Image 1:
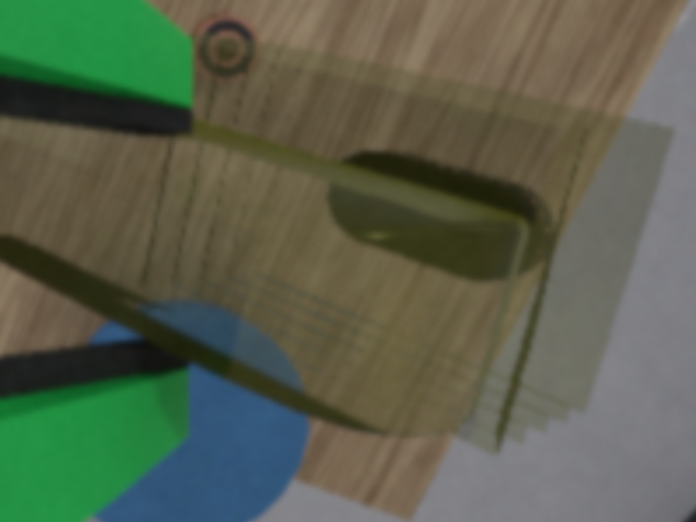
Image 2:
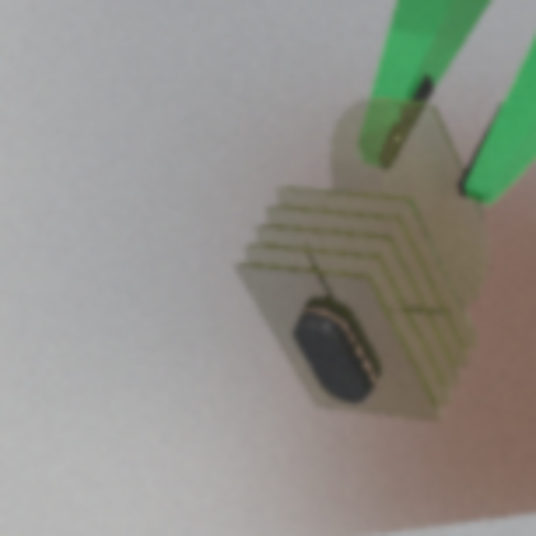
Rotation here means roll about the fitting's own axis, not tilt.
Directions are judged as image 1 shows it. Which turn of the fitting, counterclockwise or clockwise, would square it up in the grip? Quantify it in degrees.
Counterclockwise, 17.0 degrees

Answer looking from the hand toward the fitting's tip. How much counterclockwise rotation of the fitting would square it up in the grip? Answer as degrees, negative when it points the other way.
17.0
